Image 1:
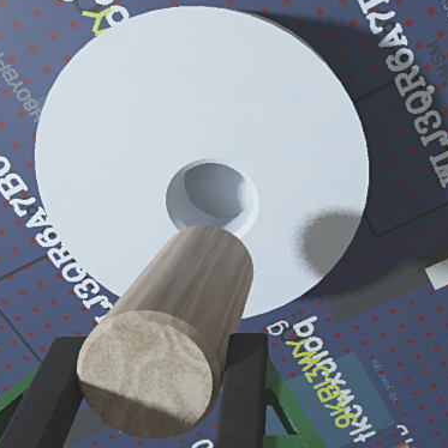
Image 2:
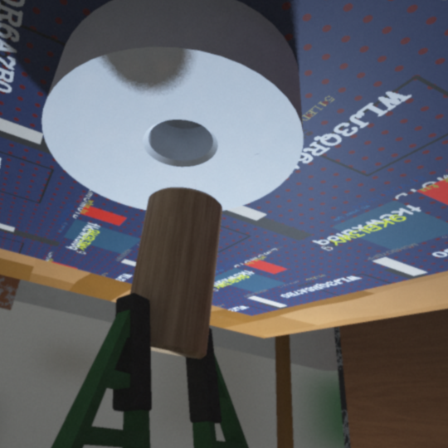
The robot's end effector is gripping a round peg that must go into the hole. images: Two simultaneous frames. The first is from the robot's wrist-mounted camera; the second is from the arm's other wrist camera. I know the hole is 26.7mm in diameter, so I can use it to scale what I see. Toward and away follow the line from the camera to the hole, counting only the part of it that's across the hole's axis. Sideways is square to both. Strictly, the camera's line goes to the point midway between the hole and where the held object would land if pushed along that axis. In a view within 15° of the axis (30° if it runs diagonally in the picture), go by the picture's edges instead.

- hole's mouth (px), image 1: (212, 203)
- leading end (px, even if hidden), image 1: (207, 268)
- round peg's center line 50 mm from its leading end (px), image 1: (147, 378)
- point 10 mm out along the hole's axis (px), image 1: (207, 214)
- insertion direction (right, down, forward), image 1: [-0.03, -0.30, 0.95]
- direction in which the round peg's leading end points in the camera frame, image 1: [0.02, -0.20, 0.98]
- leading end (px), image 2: (185, 202)
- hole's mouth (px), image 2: (179, 145)
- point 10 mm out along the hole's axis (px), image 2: (177, 165)
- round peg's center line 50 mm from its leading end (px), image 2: (162, 348)
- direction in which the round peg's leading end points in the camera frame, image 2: [0.19, -0.91, 0.36]
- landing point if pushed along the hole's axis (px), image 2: (192, 135)
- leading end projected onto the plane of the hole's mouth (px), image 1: (221, 224)
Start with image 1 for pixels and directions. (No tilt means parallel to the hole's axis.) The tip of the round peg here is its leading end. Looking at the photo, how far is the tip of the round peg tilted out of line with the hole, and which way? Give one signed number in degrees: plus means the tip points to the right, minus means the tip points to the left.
5°
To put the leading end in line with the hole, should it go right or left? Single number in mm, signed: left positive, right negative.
5
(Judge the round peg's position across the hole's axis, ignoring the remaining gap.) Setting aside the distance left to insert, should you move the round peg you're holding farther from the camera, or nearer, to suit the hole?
Nearer
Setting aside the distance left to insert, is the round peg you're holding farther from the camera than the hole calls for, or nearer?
Farther
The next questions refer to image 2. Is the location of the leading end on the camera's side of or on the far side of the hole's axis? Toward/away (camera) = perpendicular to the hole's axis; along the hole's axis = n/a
camera's side
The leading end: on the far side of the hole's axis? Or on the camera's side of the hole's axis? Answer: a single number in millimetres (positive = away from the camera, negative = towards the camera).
-7
